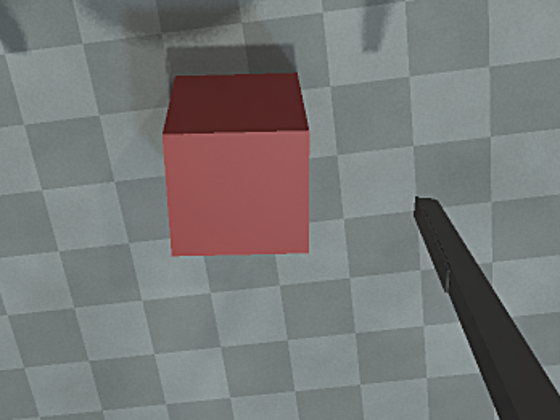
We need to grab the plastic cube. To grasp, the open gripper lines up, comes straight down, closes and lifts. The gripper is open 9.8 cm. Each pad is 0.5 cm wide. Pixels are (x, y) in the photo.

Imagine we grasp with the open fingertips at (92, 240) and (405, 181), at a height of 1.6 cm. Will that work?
No.
